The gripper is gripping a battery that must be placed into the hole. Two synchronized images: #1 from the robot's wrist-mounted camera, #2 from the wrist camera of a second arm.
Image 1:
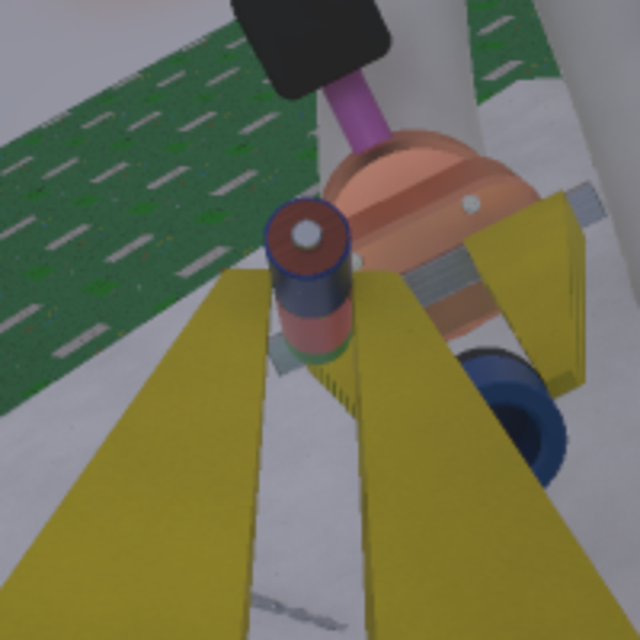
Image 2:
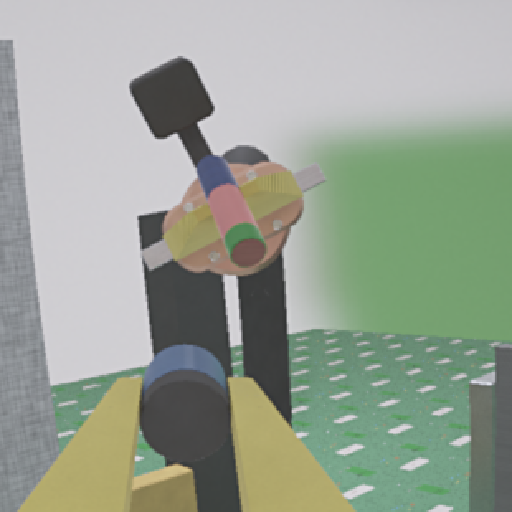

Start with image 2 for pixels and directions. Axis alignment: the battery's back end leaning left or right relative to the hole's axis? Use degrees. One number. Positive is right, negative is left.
-6
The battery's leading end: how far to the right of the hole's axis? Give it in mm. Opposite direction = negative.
22.8
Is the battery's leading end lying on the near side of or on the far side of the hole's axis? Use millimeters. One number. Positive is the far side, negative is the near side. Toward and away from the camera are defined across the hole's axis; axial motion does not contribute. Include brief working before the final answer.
Image 2: tip at [248, 253], hole at [184, 382]
Image 1: tip at [317, 331], hole at [502, 445]
Let g be the gap along the axis, d the offset away from image 2's camera, and s the offset to the right in image 2
s ≈ 22.8 mm
In image 2 it looks 34.0 mm out along the axis: 0.4 g - 0.9 d + 0.14 s = 34.0
In image 1 it looks -26.4 mm out along the axis: 0.33 g + 0.94 d - 0.12 s = -26.4
Solving: g = 11.4 mm, d = -29.2 mm
=> -29.2
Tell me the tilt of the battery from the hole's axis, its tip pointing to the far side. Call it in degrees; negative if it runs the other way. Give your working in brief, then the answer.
Tip at [248, 253]
30 mm back along its center line: [222, 192]
If it were straight, that would be at [239, 231]
The difference has a component of 43.6 px to the near side
At about 3.21 px/mm, that's 43.6 / 3.21 = 13.6 mm
Its back end leans asin(13.6 / 30) = 27° that way, so its tip points to the far side
=> 27
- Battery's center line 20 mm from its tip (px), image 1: [313, 294]
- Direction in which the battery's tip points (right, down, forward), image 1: [0.05, 0.31, 0.95]
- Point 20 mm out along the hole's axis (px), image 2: [183, 354]
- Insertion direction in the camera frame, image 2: [0.01, 0.35, -0.94]
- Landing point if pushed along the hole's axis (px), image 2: [253, 262]
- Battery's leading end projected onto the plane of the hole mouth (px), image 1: [318, 316]
